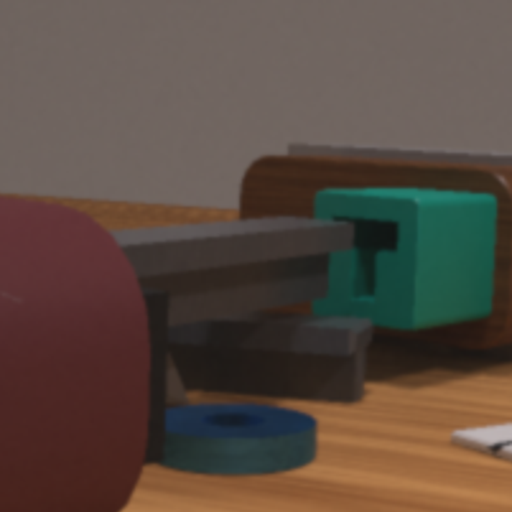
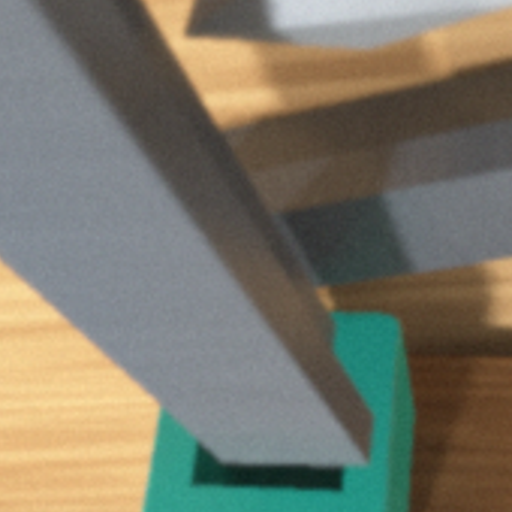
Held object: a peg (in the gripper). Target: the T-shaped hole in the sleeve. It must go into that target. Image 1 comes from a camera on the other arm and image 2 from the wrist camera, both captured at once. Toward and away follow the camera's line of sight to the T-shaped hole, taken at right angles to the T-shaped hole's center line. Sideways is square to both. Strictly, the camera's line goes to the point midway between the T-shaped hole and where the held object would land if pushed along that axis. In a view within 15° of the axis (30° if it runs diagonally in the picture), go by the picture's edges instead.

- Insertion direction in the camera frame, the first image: [0.57, -0.11, 0.81]
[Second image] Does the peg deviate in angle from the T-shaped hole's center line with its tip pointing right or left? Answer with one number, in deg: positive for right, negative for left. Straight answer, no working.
7
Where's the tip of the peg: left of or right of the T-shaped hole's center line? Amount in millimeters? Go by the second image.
4.4 mm right
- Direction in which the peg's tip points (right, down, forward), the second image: [0.14, 0.42, 0.90]
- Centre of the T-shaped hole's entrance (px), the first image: (363, 259)
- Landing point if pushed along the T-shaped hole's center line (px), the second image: (317, 421)
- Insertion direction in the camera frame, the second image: [0.01, 0.42, 0.91]
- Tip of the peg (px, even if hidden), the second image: (307, 396)
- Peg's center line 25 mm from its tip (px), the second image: (237, 302)
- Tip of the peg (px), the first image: (321, 257)
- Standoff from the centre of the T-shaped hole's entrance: 8.6 mm
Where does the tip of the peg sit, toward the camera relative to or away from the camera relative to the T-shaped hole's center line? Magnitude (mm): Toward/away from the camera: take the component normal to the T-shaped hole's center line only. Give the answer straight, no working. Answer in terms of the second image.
2.9 mm toward
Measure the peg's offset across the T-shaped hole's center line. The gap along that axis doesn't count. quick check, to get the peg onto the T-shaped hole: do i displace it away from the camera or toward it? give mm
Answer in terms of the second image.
away from the camera, 2.9 mm
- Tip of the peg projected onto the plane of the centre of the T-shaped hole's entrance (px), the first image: (344, 255)
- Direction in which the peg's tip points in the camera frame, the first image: [0.46, -0.13, 0.88]
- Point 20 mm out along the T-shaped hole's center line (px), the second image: (244, 352)
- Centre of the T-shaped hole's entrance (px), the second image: (275, 415)
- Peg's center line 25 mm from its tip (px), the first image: (259, 266)
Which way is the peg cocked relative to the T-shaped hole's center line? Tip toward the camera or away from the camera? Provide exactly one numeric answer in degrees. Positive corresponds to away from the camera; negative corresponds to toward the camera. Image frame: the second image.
-4
